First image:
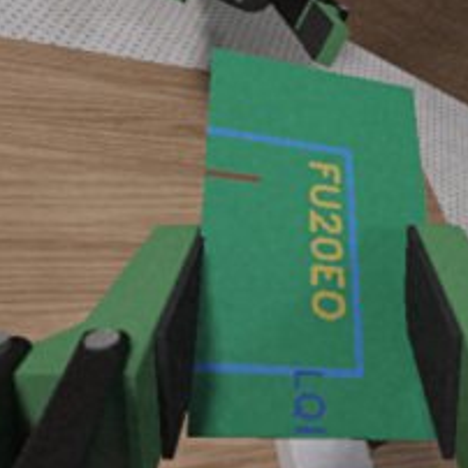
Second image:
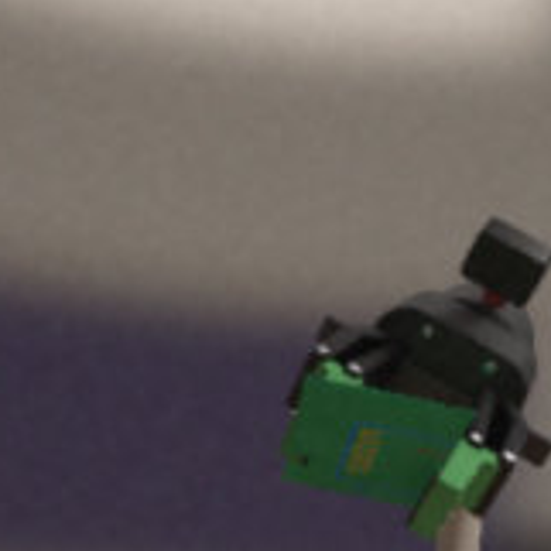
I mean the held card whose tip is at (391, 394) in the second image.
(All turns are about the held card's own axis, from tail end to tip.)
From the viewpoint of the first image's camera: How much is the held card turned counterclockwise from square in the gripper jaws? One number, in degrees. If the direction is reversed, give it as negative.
-20

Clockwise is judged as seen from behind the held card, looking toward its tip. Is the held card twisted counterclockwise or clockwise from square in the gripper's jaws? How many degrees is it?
clockwise, 20°

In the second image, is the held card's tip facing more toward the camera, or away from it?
toward

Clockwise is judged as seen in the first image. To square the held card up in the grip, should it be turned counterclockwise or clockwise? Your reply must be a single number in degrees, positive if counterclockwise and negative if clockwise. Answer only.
20
